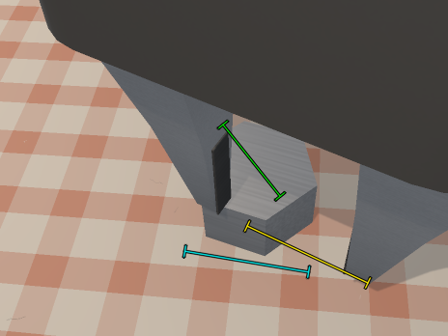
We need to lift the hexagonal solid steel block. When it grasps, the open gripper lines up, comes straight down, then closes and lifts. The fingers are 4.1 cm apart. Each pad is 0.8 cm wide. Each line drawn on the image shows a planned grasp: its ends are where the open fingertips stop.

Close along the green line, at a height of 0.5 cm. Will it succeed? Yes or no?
No
